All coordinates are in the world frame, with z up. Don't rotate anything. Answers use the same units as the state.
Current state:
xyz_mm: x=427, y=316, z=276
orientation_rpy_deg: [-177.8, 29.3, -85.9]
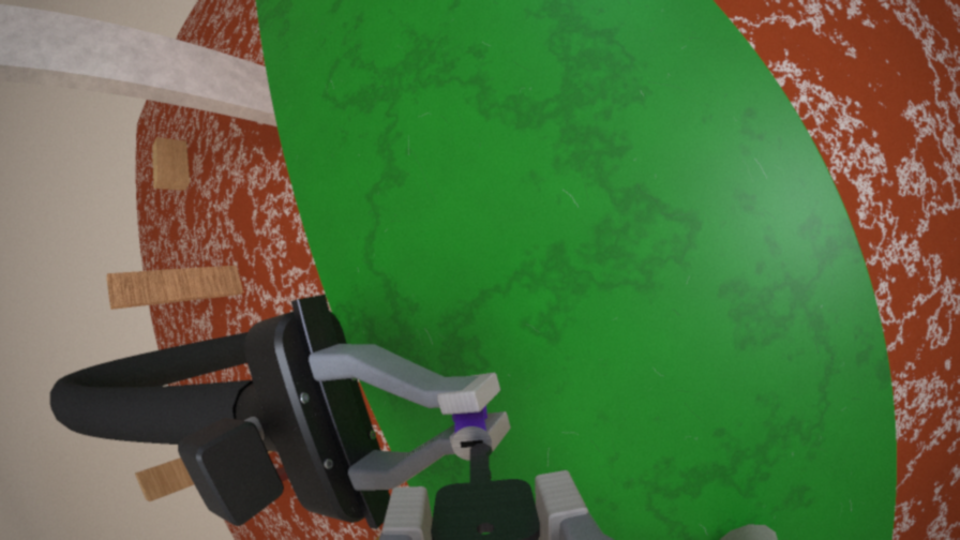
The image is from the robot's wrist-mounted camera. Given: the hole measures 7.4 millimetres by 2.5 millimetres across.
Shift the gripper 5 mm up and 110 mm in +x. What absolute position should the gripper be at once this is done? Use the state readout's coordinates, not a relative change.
x=537, y=316, z=281
